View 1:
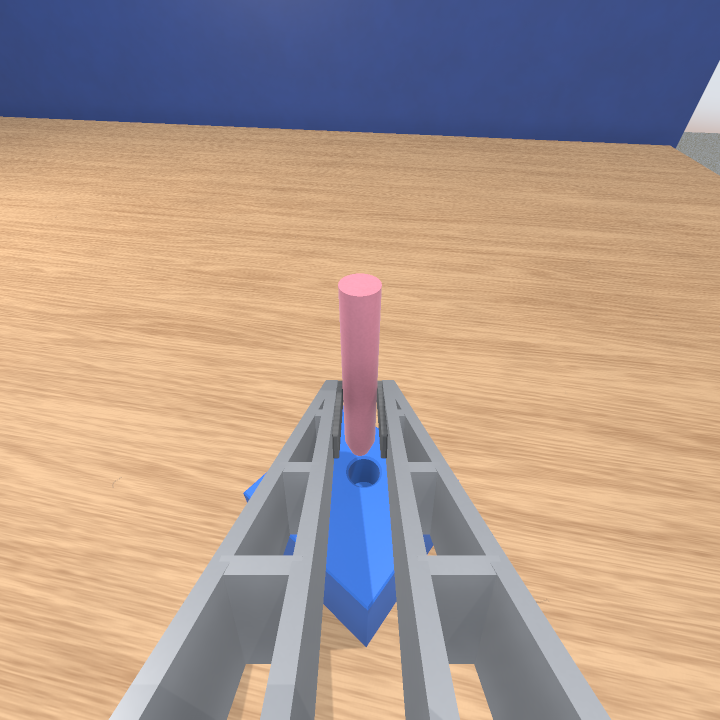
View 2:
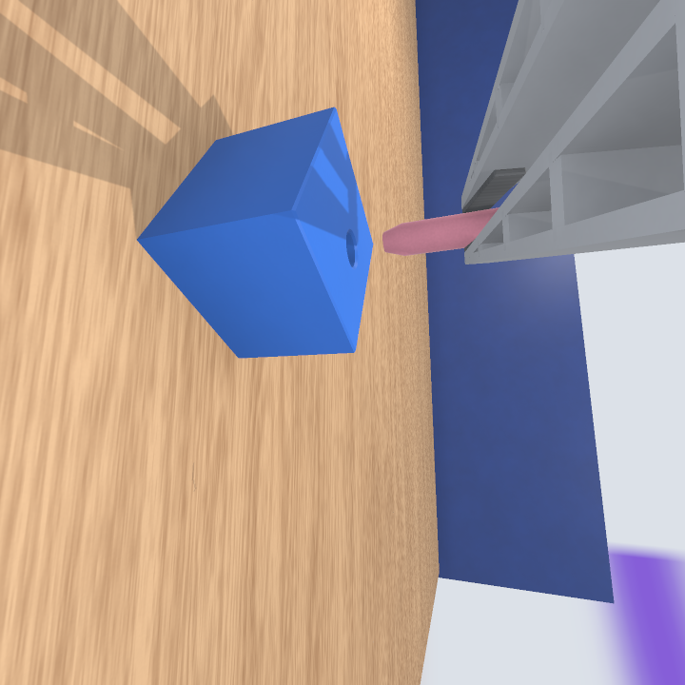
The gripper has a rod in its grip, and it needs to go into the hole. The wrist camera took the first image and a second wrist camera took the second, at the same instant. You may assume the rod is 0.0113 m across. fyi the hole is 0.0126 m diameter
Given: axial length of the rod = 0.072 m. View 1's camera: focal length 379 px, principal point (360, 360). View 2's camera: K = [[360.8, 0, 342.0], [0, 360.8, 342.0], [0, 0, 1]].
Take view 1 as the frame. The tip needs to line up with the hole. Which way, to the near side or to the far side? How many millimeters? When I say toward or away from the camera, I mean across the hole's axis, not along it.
3 mm to the near side
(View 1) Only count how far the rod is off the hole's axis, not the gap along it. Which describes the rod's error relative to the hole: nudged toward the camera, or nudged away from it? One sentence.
It's nudged away from the camera.
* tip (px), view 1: (359, 448)
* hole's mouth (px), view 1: (364, 471)
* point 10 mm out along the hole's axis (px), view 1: (364, 457)
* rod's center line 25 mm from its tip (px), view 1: (359, 405)
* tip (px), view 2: (384, 242)
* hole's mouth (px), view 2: (352, 249)
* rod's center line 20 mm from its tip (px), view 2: (442, 234)
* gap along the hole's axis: 11 mm
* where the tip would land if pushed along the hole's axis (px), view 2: (354, 246)
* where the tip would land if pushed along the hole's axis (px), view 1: (359, 464)
